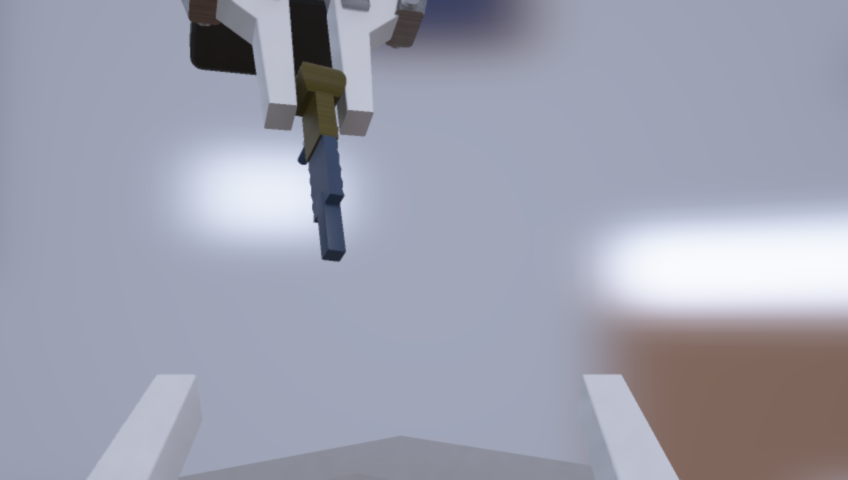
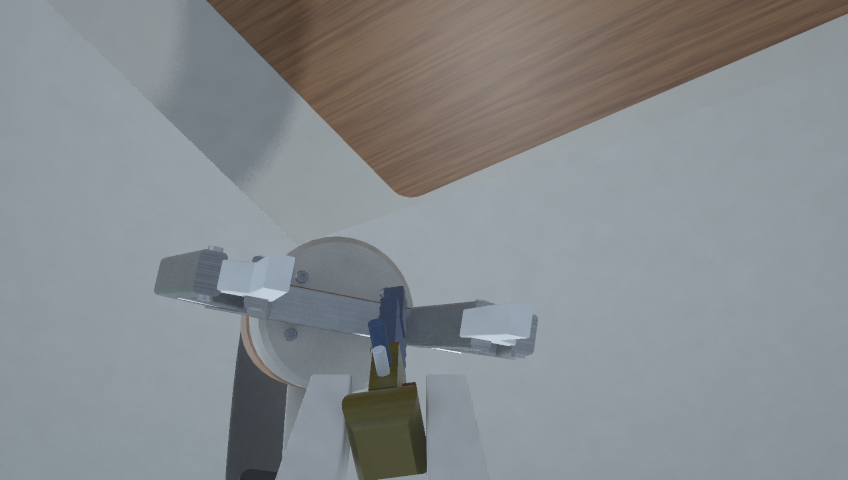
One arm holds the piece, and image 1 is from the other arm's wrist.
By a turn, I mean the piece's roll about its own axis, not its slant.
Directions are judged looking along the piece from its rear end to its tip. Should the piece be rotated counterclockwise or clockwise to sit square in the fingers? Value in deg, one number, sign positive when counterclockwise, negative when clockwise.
-9

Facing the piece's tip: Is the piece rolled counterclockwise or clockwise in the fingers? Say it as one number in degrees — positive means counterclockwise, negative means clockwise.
-9

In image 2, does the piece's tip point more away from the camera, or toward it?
away

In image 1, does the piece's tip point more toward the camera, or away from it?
toward

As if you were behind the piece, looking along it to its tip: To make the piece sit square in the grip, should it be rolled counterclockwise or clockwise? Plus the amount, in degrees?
9° clockwise
